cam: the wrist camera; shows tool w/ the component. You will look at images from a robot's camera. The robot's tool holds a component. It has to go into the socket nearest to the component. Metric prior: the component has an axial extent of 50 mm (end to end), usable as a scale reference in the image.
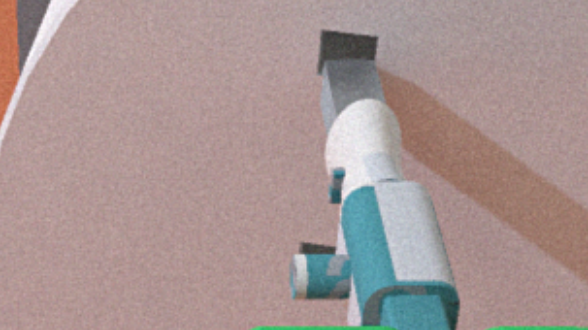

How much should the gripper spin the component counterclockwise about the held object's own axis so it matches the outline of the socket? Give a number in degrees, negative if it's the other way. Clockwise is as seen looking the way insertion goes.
0
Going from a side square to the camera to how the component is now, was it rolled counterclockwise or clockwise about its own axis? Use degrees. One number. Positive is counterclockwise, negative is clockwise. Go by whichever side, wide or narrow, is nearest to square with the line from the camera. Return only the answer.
-16
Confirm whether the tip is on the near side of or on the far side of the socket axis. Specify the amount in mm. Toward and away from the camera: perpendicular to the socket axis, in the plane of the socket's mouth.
1.2 mm to the far side
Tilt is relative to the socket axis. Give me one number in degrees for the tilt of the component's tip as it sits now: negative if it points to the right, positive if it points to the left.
+13°
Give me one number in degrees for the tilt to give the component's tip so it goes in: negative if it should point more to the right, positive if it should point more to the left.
-13°
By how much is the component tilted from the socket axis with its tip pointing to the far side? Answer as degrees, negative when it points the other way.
8
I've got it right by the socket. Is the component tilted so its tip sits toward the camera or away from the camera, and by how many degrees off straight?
Tip away from the camera, 8°
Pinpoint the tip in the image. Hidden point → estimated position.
(345, 74)
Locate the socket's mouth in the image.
(347, 56)
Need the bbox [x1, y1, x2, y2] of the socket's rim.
[316, 29, 378, 82]
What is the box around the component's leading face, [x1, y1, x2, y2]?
[326, 59, 363, 89]
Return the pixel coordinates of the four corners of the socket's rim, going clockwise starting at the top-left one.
(321, 29), (378, 36), (372, 82), (316, 75)
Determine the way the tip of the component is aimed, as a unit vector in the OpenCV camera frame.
[-0.01, -0.64, 0.77]
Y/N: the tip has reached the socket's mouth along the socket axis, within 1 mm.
Yes
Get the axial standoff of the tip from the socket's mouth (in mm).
0.6
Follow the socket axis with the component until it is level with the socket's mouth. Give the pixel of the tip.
(346, 69)
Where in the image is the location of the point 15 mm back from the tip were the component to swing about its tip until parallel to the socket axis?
(317, 203)
